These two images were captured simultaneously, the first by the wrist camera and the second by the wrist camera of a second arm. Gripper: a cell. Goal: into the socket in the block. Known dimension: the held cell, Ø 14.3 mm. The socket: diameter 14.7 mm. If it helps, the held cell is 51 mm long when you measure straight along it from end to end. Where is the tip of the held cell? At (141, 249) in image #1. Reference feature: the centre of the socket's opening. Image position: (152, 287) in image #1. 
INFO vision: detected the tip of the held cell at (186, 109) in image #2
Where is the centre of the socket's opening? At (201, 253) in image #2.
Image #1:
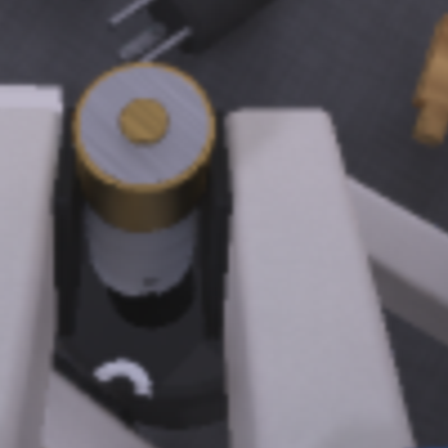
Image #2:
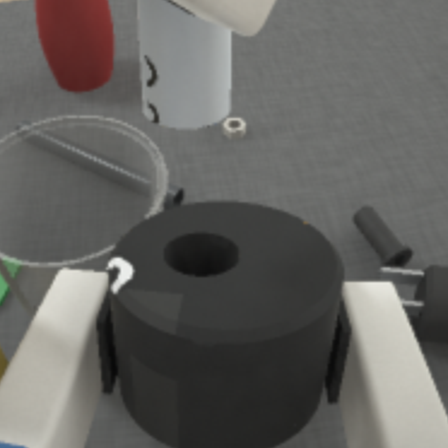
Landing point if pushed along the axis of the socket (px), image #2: (187, 259)
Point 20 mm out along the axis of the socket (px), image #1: (144, 249)
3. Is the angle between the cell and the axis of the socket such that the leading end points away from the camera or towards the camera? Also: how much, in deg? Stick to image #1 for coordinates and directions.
Away, 5 deg
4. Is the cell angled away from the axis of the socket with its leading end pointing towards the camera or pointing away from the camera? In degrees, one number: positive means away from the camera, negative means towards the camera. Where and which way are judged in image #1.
+5
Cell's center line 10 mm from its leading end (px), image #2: (185, 53)
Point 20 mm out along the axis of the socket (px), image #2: (202, 159)
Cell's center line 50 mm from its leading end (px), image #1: (144, 124)
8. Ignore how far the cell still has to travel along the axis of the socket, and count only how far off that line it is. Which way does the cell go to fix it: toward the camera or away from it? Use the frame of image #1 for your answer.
Away from the camera, 3.4 mm.
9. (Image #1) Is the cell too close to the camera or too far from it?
Too close
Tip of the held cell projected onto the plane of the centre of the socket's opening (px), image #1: (152, 306)
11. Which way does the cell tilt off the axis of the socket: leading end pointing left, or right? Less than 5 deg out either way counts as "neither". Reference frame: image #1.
neither
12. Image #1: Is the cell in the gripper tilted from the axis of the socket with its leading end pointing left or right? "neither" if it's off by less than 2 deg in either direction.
Left
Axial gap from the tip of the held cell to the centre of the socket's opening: 30.0 mm
